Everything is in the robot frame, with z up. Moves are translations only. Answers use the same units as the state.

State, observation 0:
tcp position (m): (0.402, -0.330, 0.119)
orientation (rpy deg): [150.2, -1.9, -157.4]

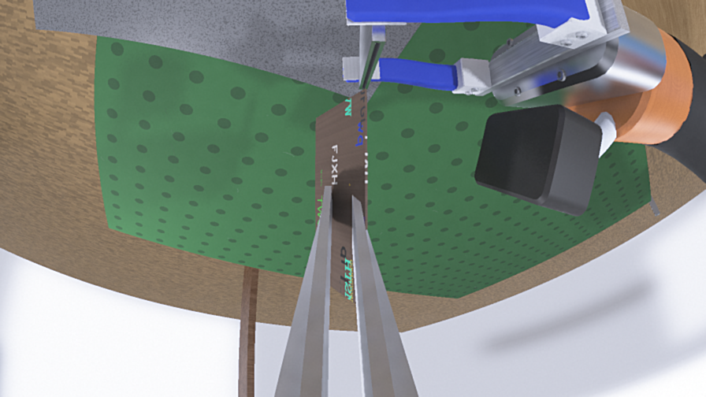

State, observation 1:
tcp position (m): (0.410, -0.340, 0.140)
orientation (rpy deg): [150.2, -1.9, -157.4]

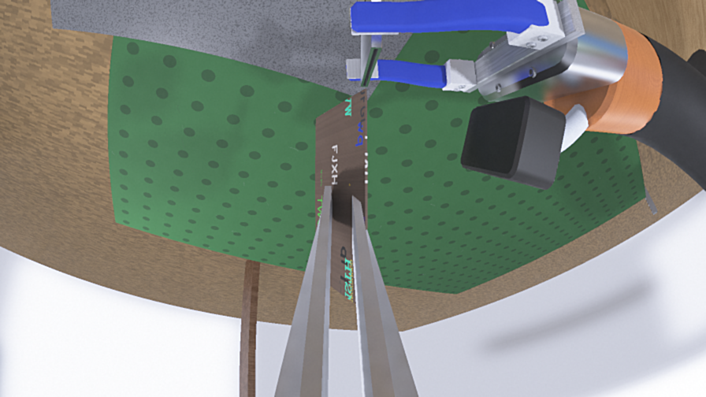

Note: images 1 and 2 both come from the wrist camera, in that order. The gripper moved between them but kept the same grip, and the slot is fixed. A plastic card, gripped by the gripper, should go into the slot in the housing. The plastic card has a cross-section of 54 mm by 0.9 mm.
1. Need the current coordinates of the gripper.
(0.410, -0.340, 0.140)
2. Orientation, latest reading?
[150.2, -1.9, -157.4]
